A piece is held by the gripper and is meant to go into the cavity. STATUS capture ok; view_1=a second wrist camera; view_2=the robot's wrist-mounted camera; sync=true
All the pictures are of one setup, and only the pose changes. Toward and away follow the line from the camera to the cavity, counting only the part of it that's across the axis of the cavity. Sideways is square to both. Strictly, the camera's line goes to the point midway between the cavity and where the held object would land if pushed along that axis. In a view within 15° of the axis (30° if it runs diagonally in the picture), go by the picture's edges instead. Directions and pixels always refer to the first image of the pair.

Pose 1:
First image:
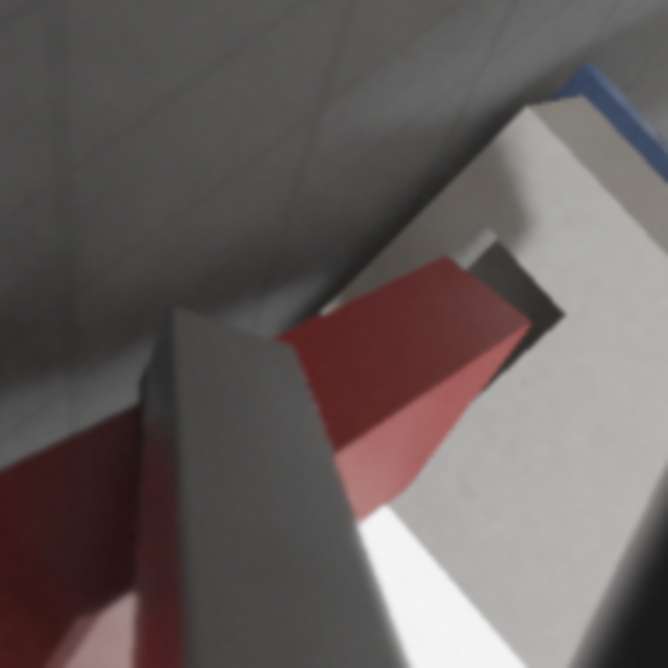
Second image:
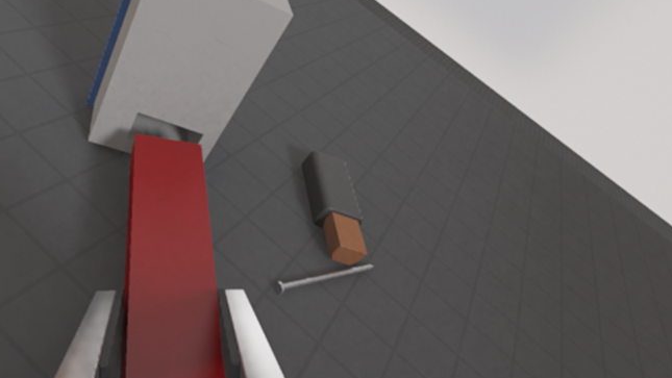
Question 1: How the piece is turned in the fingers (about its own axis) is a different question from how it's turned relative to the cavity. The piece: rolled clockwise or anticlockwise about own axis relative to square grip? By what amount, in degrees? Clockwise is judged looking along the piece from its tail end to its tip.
12° clockwise

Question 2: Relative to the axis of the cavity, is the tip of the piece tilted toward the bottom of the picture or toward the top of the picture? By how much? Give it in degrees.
1° up

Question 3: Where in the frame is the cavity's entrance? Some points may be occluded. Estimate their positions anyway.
(444, 344)

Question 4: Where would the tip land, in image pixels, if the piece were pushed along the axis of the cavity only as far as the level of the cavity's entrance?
(458, 354)

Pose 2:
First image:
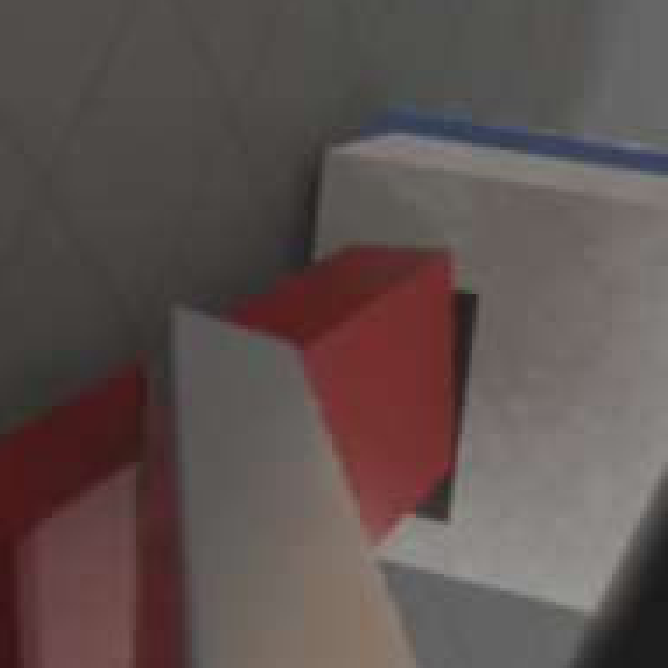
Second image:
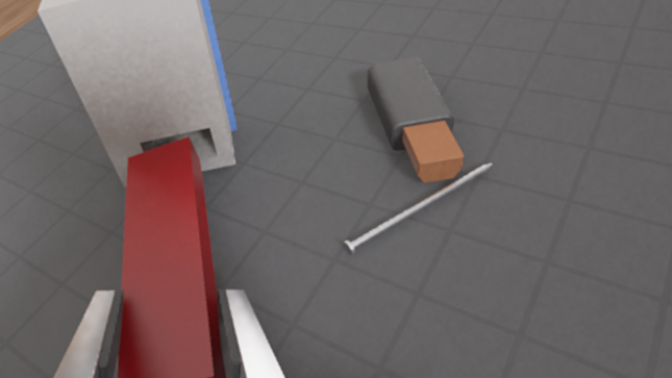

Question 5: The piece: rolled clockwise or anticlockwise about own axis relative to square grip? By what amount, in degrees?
23° anticlockwise

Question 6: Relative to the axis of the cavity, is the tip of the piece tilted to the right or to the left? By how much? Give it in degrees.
2° left

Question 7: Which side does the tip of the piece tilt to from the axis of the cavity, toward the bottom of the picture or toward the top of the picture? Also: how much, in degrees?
2° up

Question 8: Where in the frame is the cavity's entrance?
(403, 397)

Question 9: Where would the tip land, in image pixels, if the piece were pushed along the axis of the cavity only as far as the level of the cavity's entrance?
(411, 347)

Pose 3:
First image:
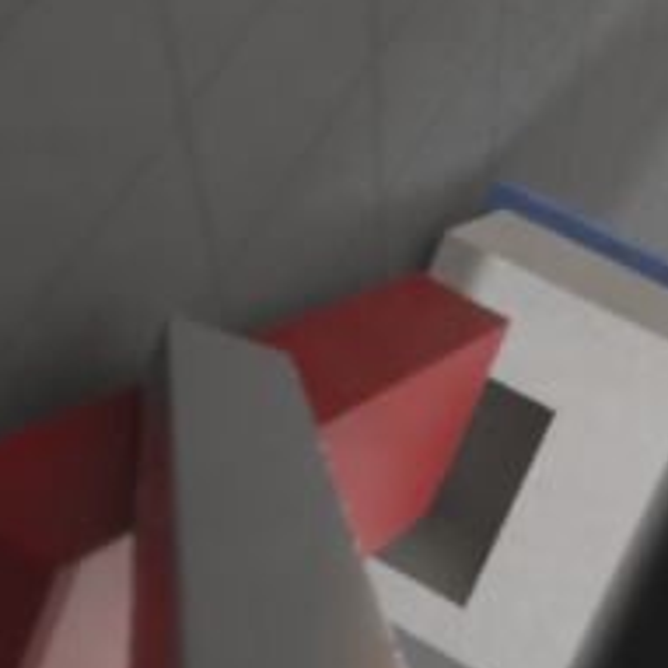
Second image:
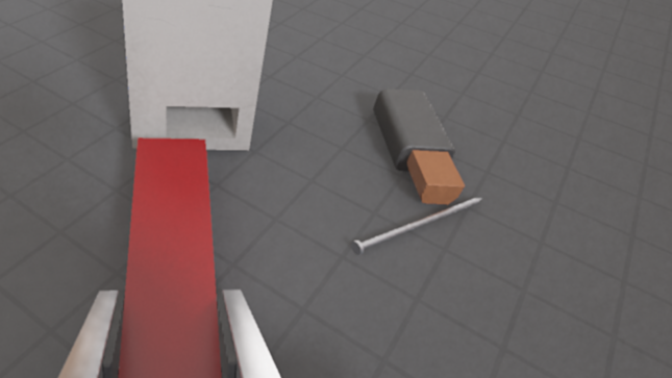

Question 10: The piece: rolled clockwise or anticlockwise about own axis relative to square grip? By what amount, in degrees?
0°

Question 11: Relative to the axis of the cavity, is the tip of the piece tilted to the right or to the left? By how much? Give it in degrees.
1° right

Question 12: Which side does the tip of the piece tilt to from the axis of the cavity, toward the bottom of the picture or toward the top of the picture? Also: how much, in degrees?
0°

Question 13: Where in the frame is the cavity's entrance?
(455, 482)

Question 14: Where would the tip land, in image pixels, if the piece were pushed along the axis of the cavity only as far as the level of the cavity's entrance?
(448, 375)

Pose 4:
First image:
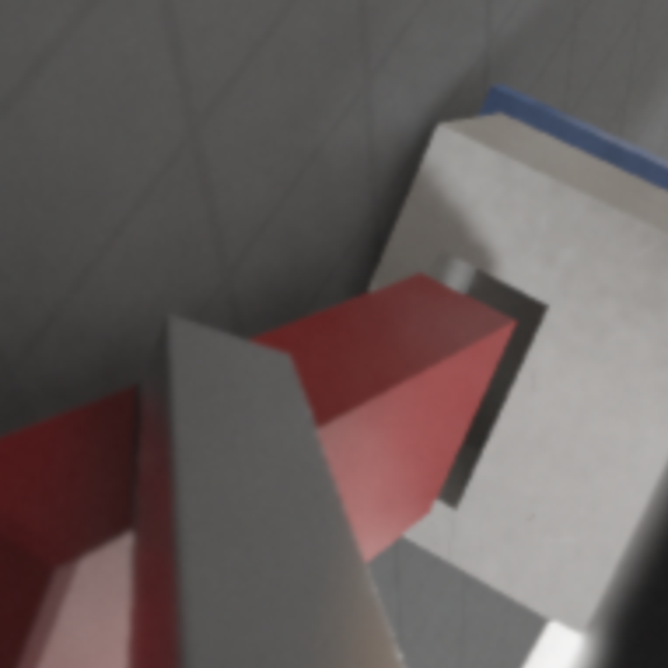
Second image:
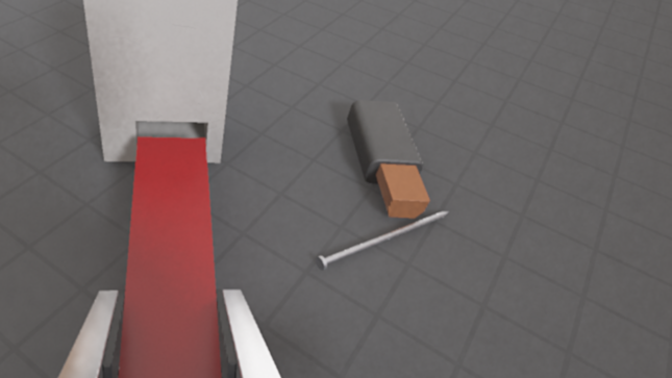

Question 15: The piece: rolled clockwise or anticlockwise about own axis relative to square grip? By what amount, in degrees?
0°

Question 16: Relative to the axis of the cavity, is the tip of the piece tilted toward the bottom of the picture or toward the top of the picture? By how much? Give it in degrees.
0°

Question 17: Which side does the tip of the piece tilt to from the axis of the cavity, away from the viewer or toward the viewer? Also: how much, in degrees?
0°

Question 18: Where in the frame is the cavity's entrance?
(447, 380)

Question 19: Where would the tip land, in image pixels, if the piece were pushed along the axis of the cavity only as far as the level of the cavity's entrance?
(447, 380)

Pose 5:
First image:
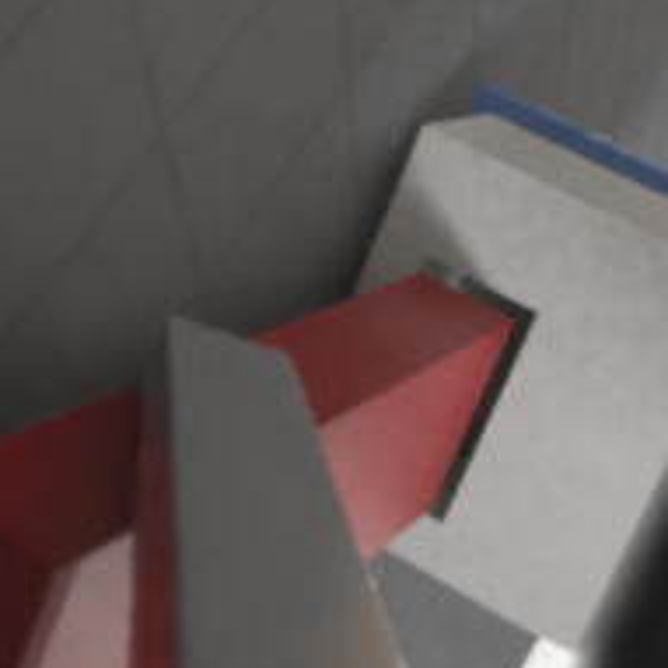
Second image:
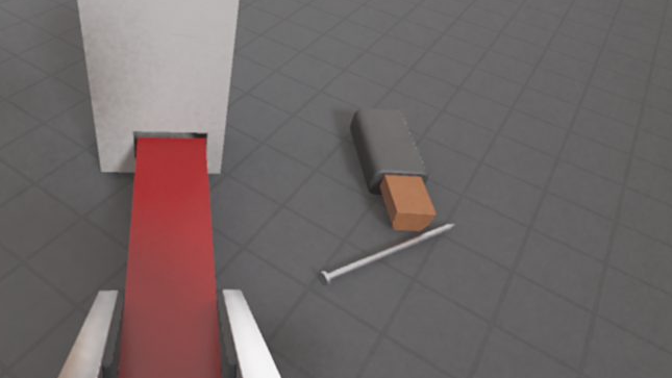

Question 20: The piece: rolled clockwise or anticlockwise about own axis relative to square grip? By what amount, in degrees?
0°

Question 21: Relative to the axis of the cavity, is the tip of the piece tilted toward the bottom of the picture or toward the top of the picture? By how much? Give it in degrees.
0°

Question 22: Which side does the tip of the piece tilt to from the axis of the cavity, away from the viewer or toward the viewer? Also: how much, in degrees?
0°

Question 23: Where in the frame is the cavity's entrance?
(433, 389)

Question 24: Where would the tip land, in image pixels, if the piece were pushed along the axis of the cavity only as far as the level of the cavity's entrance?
(426, 391)
